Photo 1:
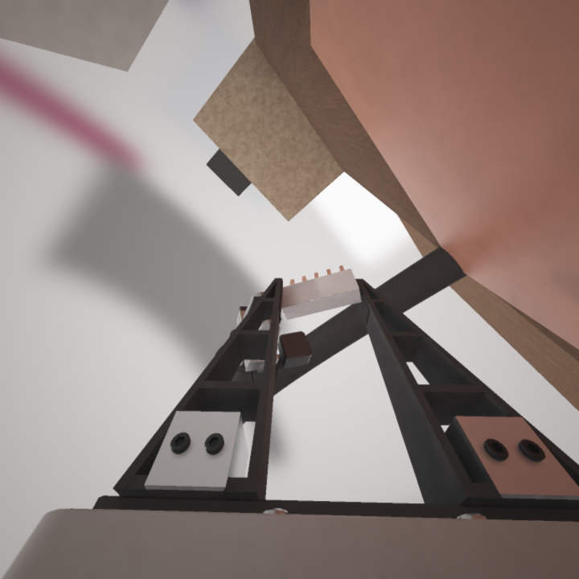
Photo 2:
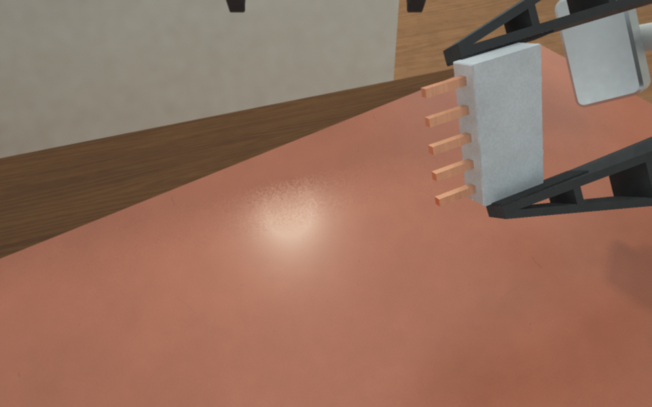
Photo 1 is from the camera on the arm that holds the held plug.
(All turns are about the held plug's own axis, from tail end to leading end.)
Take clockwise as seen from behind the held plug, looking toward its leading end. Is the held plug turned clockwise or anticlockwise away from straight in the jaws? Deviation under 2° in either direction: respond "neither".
anticlockwise

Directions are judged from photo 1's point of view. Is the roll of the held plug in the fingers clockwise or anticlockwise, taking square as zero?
anticlockwise
